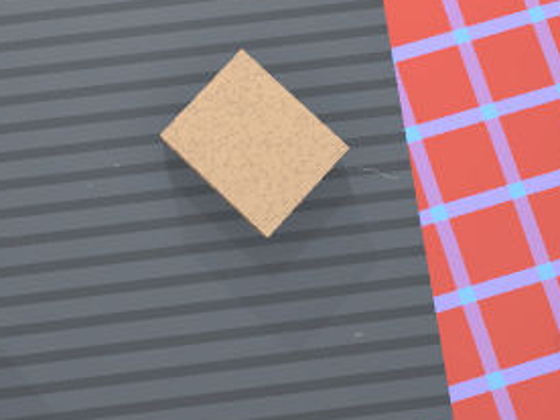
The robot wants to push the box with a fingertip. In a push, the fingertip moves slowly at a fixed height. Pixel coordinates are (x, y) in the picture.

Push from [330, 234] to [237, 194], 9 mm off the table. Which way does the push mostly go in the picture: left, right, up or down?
left

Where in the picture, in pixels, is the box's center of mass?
[251, 143]

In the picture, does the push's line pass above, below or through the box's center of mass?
Below it

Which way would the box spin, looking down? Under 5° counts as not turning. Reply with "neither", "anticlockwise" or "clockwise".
clockwise
